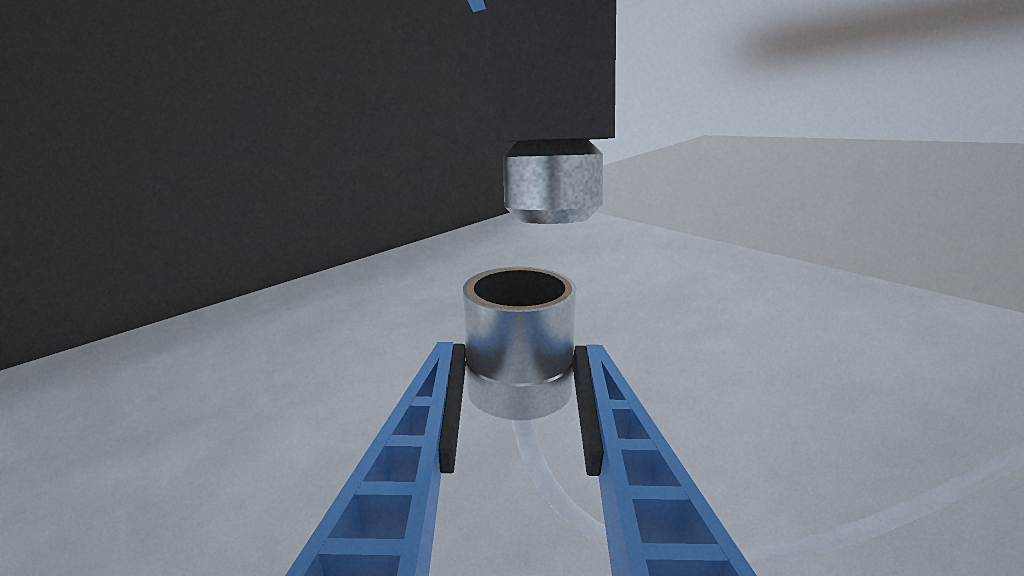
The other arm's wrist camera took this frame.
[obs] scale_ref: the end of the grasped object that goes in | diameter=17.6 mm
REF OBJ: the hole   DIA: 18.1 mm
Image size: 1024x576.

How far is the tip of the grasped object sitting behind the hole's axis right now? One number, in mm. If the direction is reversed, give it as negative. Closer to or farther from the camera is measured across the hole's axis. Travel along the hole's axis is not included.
-3.2
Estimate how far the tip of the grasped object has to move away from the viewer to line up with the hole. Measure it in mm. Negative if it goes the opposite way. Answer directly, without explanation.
3.2
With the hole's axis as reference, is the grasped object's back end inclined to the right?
no
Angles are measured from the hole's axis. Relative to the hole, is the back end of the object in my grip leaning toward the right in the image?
No
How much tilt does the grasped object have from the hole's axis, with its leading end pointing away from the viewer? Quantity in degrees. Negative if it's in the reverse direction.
-9.9
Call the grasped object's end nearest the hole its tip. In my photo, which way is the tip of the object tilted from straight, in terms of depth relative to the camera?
Toward the camera
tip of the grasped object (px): (553, 219)
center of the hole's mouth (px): (519, 287)
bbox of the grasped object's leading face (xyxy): [519, 215, 587, 223]
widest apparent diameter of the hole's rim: 91 px
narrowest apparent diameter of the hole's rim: 36 px
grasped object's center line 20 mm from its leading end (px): (551, 104)
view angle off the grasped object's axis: 83.4°
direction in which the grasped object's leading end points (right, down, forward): [0.03, 0.98, 0.22]
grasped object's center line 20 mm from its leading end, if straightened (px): (556, 104)
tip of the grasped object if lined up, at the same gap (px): (519, 214)
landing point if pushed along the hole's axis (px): (551, 294)
